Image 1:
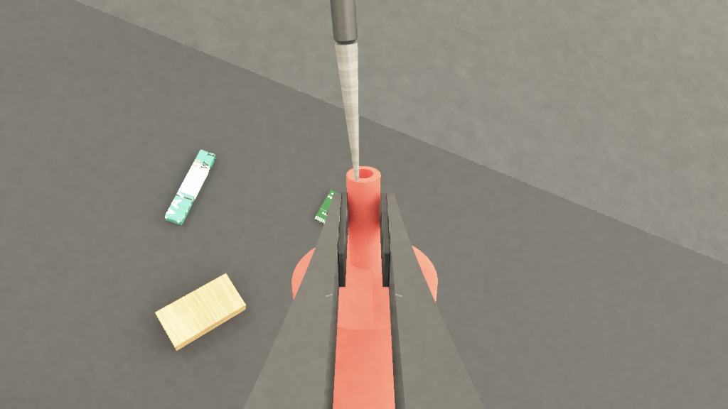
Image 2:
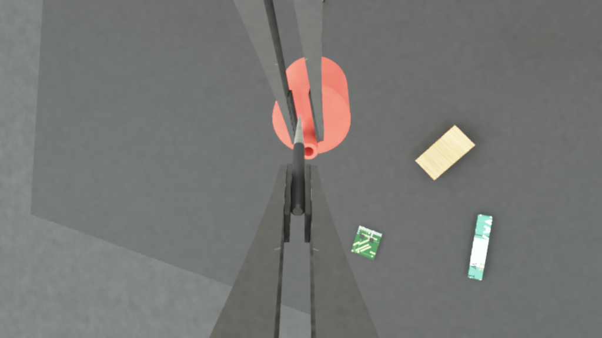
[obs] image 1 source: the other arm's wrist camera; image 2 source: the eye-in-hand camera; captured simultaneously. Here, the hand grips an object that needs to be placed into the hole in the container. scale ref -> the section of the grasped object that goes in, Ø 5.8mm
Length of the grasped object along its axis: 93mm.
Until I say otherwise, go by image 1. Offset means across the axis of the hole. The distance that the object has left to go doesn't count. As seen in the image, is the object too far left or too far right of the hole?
Too far left

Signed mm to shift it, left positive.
-2.1 mm

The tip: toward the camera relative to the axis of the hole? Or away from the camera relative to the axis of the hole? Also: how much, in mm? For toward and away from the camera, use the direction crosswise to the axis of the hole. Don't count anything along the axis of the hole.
35.9 mm toward

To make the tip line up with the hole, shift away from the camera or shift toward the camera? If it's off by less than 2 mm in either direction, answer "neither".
away
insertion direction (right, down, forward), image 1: [0.01, 0.85, 0.52]
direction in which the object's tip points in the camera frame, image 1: [0.06, 0.86, 0.51]

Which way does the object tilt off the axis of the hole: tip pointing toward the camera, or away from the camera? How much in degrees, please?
1° toward
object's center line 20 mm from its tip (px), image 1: (352, 115)
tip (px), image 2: (299, 114)

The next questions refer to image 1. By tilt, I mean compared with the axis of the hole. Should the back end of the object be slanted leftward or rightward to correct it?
It should be slanted rightward.

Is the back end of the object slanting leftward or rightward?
It slants leftward.
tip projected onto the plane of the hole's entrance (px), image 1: (358, 227)
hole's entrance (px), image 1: (363, 173)
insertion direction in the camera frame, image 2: [0.06, -0.54, 0.84]
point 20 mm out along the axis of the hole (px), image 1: (362, 123)
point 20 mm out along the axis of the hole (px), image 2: (307, 167)
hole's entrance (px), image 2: (308, 151)
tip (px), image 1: (357, 180)
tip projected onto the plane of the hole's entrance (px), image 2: (301, 103)
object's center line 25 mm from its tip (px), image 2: (299, 133)
